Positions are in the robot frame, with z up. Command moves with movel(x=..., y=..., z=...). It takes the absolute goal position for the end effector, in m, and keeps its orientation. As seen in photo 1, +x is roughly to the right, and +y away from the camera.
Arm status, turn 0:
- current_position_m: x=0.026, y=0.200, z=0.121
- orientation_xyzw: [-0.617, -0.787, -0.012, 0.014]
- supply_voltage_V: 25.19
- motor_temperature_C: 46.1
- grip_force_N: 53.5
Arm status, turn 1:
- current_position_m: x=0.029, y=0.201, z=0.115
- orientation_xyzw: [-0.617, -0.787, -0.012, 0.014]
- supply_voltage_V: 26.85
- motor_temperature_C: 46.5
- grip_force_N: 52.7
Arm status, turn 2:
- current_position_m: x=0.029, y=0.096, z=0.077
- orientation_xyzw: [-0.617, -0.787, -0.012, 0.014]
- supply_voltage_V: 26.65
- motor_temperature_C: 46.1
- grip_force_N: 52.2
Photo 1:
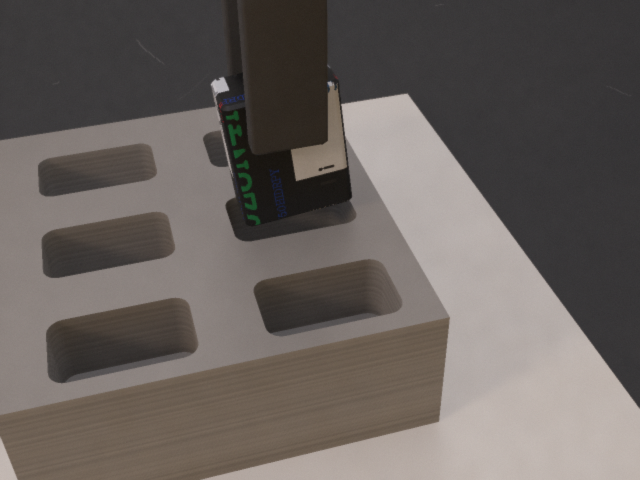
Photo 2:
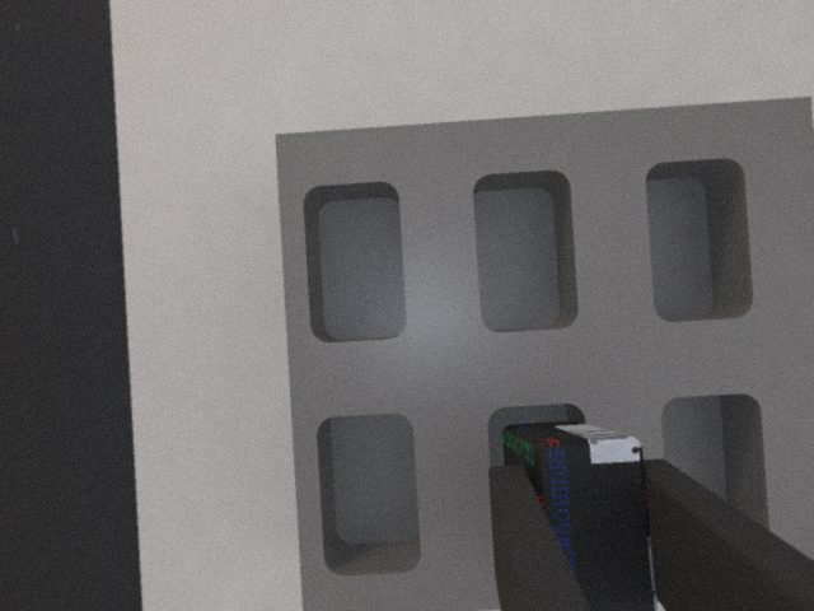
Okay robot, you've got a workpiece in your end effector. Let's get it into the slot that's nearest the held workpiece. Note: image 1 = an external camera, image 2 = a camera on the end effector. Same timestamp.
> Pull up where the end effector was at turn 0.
x=0.026, y=0.200, z=0.121
